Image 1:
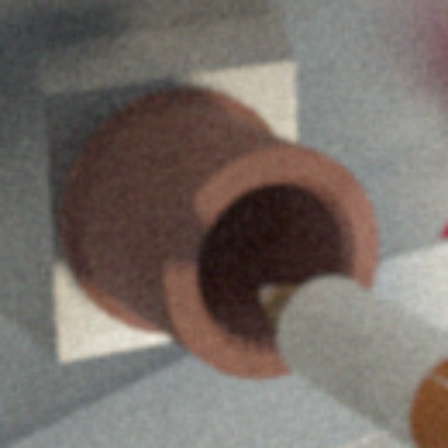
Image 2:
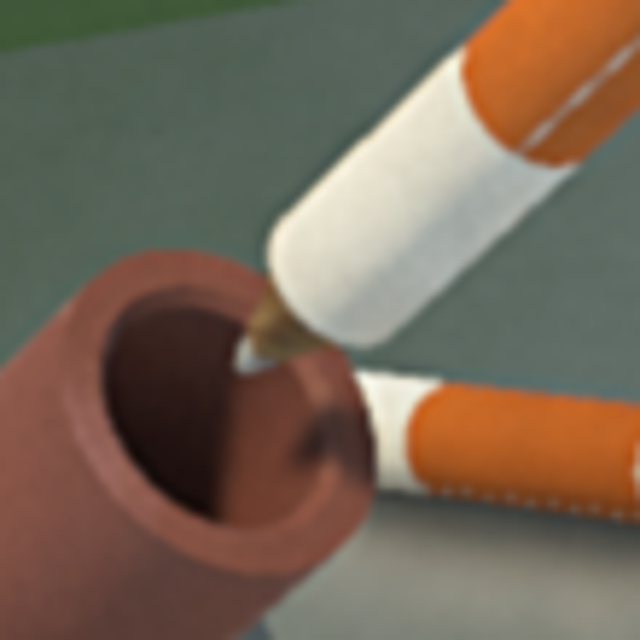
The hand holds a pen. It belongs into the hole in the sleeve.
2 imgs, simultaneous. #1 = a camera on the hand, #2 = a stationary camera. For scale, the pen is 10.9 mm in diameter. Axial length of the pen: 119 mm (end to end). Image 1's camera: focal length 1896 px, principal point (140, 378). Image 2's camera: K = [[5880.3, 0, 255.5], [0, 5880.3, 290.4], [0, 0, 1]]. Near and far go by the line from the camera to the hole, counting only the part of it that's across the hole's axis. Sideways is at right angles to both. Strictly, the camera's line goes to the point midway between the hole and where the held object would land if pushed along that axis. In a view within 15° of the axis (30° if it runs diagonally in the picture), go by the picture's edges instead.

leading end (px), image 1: (264, 293)
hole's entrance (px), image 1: (275, 265)
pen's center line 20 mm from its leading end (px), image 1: (359, 348)
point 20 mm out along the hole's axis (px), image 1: (370, 318)
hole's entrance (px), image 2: (221, 409)
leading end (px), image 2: (242, 366)
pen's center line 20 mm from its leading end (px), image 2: (389, 228)
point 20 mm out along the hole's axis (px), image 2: (367, 272)
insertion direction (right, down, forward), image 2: [-0.50, 0.48, 0.72]
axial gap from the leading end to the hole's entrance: 2 mm
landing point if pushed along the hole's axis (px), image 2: (232, 376)
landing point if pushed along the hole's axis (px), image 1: (257, 289)
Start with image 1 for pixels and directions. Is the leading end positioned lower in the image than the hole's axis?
yes
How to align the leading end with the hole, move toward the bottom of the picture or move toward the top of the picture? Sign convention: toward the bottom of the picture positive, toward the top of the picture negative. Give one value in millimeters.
-3
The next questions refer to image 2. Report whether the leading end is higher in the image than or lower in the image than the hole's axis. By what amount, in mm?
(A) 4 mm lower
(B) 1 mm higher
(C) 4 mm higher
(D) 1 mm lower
B
